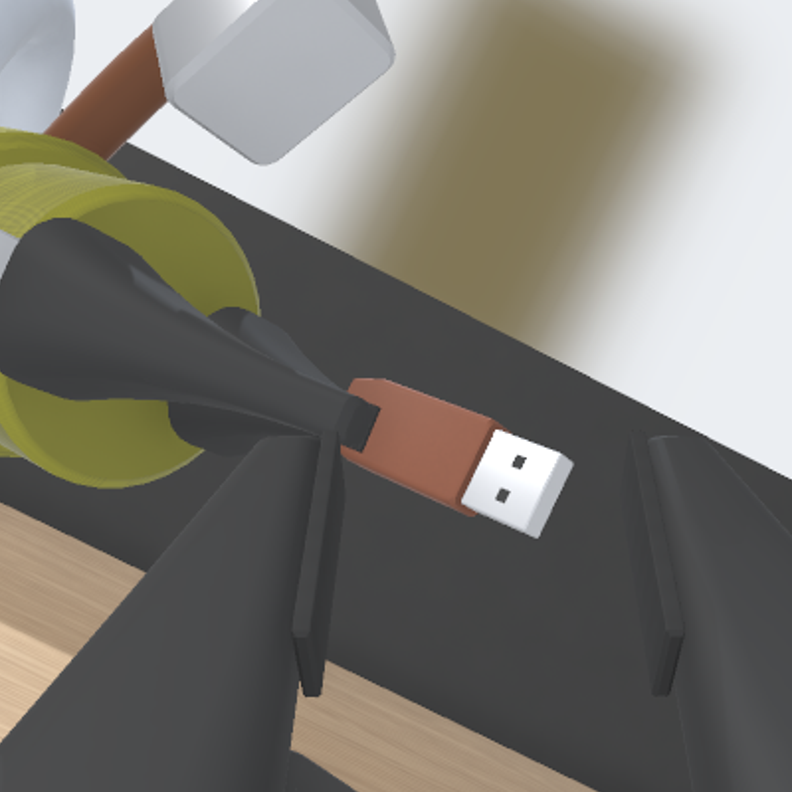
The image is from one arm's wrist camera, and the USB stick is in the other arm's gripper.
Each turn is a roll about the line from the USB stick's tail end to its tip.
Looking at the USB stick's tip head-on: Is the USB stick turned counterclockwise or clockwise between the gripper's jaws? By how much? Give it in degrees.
Clockwise, 4°
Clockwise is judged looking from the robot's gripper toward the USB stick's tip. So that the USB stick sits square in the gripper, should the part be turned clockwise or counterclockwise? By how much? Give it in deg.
Clockwise, 4°
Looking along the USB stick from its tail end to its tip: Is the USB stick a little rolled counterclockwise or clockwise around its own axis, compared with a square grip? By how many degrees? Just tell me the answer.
Counterclockwise, 4°
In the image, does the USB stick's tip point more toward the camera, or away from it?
Toward
